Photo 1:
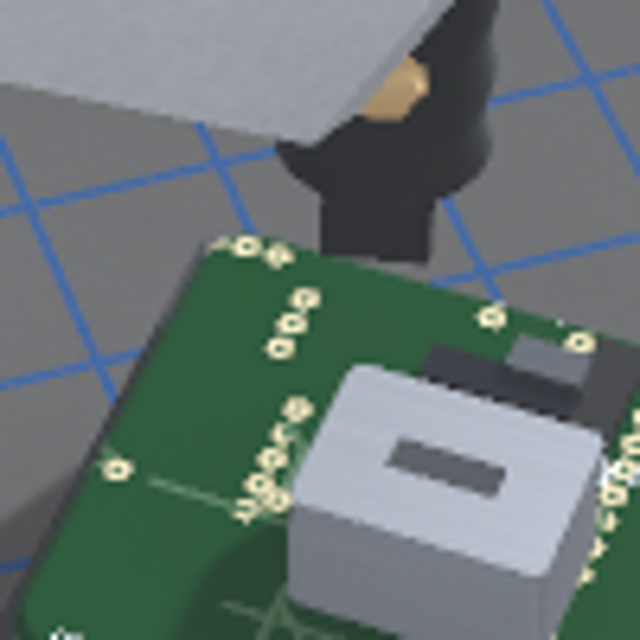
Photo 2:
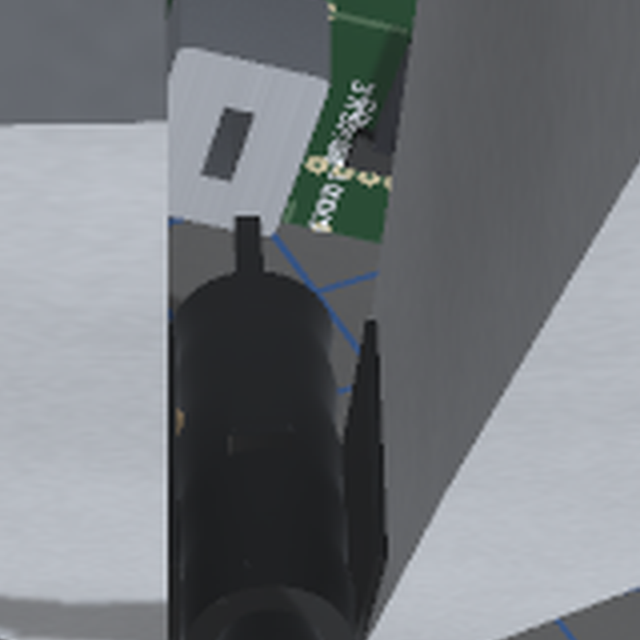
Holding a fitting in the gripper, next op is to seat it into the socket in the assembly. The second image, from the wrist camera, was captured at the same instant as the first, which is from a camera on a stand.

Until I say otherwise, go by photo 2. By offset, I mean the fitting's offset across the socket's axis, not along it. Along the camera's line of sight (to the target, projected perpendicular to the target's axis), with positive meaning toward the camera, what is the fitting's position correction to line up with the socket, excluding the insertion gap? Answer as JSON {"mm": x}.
{"mm": -4.7}
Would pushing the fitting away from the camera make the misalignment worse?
No
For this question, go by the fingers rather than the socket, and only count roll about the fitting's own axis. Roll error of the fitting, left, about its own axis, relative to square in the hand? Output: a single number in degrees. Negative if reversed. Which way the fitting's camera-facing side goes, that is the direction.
0
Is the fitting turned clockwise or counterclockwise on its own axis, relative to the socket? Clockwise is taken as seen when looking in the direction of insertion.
counterclockwise
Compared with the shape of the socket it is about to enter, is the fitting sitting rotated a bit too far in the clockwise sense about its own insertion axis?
No
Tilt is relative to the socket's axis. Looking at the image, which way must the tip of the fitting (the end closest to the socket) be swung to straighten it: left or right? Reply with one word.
right
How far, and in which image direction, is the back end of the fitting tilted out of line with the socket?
3° to the right
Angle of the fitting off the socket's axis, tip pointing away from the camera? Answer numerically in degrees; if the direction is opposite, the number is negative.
-1
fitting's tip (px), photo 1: [375, 249]
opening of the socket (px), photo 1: [446, 467]
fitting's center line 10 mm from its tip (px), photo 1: [383, 122]
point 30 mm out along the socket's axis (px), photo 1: [464, 120]
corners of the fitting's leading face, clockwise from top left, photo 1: [322, 232], [432, 242], [429, 266], [318, 256]
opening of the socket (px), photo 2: [227, 144]
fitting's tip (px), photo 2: [246, 248]
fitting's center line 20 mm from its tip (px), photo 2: [258, 457]
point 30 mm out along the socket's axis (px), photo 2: [216, 429]
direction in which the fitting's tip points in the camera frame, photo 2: [-0.06, -0.71, 0.70]
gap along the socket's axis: 17.0 mm
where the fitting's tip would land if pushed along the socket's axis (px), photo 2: [251, 95]
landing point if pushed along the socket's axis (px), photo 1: [369, 438]
